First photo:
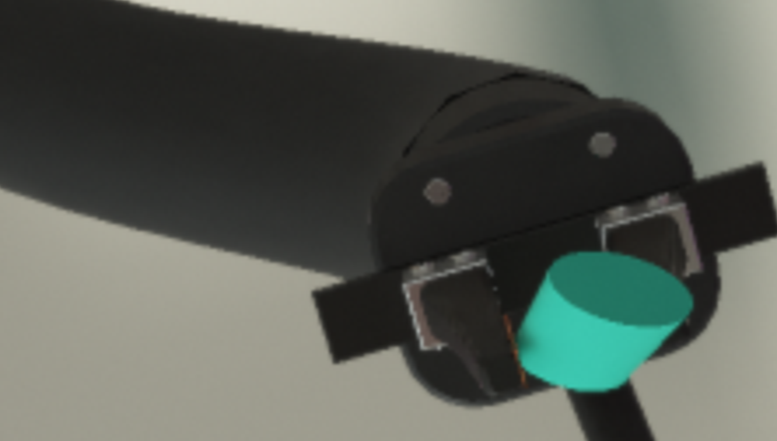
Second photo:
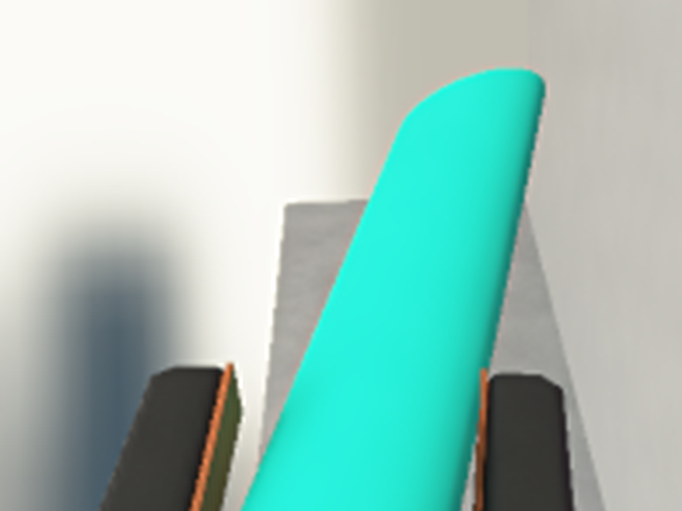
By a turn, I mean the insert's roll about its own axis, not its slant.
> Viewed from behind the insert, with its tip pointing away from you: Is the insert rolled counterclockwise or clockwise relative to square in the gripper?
counterclockwise
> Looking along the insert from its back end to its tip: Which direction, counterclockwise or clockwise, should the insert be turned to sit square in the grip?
clockwise
